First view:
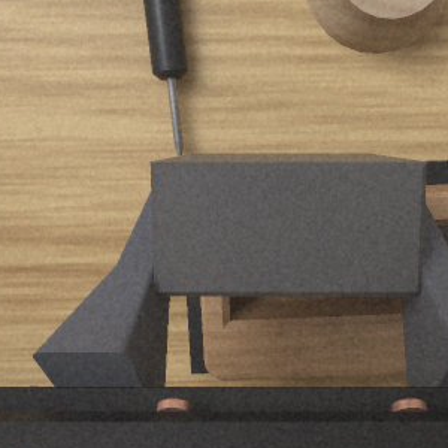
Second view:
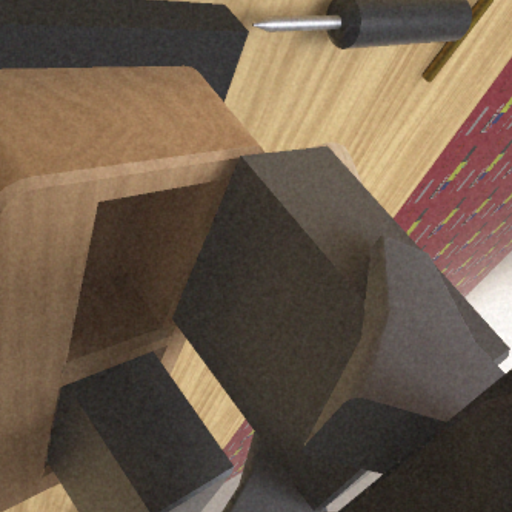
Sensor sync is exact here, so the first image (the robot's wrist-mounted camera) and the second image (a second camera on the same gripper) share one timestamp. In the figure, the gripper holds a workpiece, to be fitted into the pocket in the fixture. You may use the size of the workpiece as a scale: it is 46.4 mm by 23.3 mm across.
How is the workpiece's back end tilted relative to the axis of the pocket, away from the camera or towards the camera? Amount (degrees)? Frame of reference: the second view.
Towards, 1°

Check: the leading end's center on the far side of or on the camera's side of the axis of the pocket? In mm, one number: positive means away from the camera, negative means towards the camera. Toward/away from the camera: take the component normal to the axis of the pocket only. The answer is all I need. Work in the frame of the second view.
6.9

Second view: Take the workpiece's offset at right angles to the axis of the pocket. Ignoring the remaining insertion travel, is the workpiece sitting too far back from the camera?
Yes.

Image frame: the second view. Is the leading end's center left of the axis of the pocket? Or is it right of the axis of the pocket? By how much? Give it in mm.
Right, 22.9 mm

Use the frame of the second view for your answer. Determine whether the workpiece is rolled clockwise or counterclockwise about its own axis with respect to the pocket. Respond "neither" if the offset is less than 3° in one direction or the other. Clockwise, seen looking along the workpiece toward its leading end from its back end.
neither

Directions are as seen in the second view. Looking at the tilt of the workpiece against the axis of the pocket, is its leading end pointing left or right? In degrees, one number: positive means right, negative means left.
-1
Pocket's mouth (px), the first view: [315, 276]
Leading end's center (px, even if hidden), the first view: [281, 196]
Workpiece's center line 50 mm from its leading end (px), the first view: [287, 225]
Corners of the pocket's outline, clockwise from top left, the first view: [225, 234], [402, 227], [402, 316], [229, 323]
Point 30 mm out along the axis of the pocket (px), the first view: [328, 308]
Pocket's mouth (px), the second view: [142, 285]
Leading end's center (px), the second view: [241, 235]
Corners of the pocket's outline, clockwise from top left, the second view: [104, 209], [227, 186], [167, 333], [70, 369]
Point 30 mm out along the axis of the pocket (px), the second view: [226, 401]
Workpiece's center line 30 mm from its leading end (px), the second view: [326, 339]
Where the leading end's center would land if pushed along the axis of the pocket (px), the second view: [240, 233]
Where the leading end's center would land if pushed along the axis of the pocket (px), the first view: [281, 196]

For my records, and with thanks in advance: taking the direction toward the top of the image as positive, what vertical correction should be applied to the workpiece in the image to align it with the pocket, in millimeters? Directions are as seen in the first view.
-22.0 mm

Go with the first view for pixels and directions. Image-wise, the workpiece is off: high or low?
High
